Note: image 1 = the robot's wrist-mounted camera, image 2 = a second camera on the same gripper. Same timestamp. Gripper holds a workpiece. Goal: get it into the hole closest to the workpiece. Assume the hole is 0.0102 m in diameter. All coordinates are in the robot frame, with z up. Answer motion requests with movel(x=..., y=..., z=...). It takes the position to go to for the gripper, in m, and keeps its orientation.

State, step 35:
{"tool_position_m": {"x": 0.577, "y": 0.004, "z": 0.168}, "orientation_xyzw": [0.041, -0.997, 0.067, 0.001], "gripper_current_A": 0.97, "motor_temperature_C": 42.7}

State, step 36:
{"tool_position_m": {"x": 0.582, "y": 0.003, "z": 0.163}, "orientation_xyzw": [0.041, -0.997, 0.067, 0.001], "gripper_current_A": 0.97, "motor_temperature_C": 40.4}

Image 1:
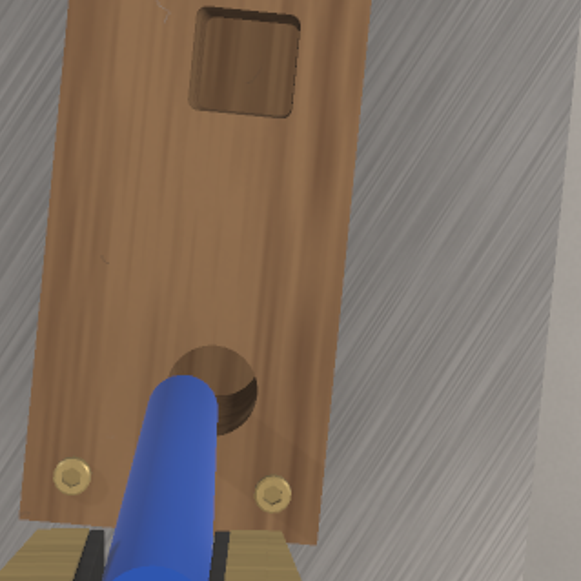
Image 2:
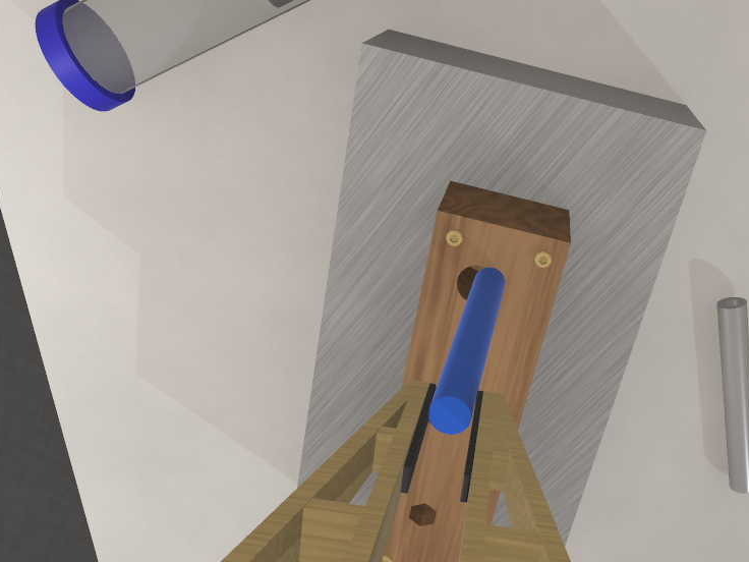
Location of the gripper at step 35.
{"x": 0.577, "y": 0.004, "z": 0.168}

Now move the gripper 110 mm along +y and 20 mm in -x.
movel(x=0.562, y=0.113, z=0.163)
